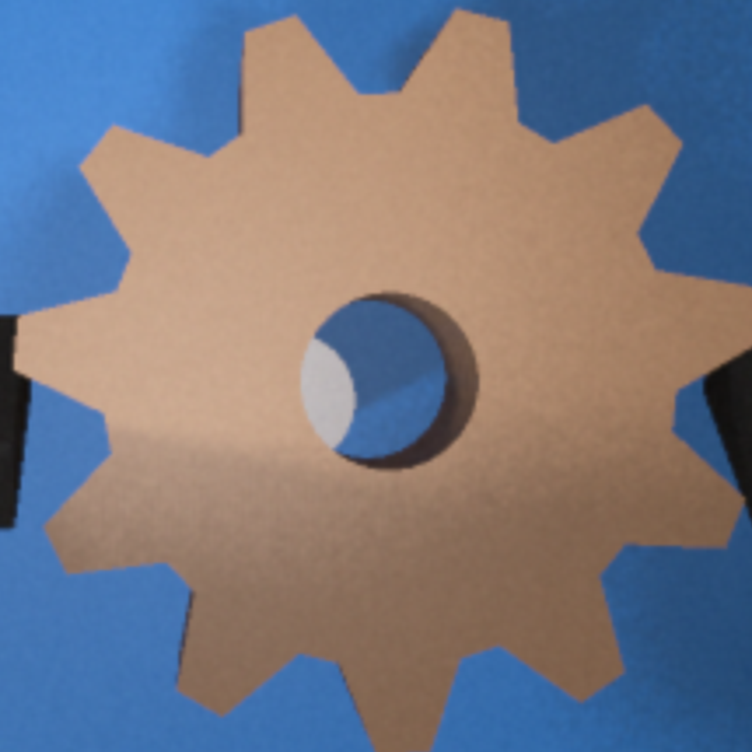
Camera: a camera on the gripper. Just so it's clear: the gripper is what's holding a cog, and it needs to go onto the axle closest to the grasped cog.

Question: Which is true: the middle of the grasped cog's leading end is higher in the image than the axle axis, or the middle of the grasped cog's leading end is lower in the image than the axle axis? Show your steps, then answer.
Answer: Leading end at (366, 379), axle at (287, 400)
Gap along the axis ≈ 0.1 mm
Pushed straight on, it lands at (366, 379)
Its miss has a component of 21.1 px toward the top of the picture
Scale that way ≈ 18.54 px/mm
Offset = 21.1 / 18.54 = 1.1 mm
=> Higher
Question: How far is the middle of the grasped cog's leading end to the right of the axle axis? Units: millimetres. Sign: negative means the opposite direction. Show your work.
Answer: Leading end at (366, 379), axle at (287, 400)
Gap along the axis ≈ 0.1 mm
Pushed straight on, it lands at (366, 379)
Its miss has a component of 79.6 px right
Scale that way ≈ 18.53 px/mm
Offset = 79.6 / 18.53 = 4.3 mm
=> +4.3
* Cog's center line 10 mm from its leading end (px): (380, 380)
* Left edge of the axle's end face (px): (219, 400)
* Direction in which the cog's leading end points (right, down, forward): [-0.01, -0.04, 1.00]
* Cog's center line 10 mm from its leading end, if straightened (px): (380, 380)
